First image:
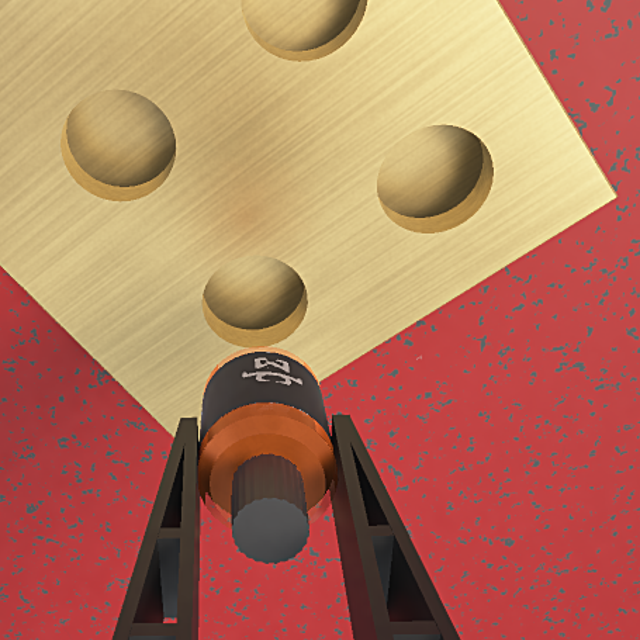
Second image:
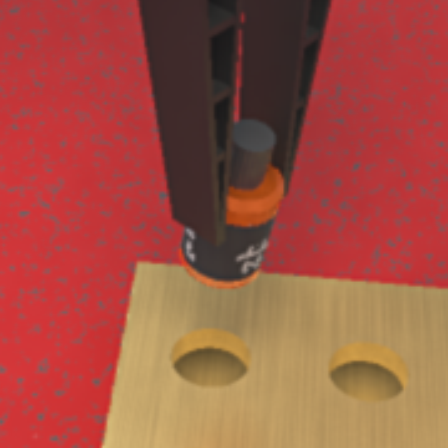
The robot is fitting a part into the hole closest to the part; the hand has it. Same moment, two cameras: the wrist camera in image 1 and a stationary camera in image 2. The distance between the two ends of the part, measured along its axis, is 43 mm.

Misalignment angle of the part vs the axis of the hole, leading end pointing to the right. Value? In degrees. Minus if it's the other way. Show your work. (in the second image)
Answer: Leading end at [218, 262]
30 mm back along its center line: [241, 176]
If it were straight, that would be at [224, 167]
The difference has a component of 18.0 px to the right
At about 4.25 px/mm, that's 18.0 / 4.25 = 4.2 mm
Its rear end leans asin(4.2 / 30) = 8° that way, so its leading end points to the left
Final answer: -8
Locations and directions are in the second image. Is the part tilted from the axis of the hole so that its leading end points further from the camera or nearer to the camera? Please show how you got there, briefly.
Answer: If it were straight, the part would be seen about 48° from end-on
It's seen about 43° from end-on
Its rear end leans 48 - 43 = 5° nearer to the camera, so its leading end points further from the camera
Final answer: further
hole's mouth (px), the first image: [254, 303]
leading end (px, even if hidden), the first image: [261, 396]
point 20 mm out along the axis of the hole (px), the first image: [258, 352]
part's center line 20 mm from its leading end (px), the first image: [265, 449]
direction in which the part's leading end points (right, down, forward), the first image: [0.06, -0.36, 0.93]
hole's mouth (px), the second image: [211, 357]
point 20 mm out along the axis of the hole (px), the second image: [213, 306]
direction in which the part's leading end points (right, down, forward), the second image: [-0.18, 0.55, 0.81]
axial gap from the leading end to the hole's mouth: 36.0 mm
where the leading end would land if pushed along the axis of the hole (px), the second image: [213, 358]
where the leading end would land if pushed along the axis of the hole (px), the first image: [253, 300]
